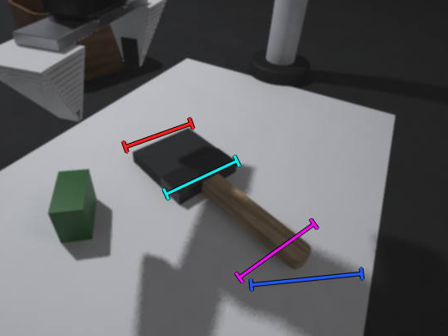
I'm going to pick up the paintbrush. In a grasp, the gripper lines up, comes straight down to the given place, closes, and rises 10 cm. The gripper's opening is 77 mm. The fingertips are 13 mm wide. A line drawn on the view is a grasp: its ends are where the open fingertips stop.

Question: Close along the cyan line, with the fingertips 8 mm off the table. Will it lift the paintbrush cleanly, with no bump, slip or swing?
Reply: Yes
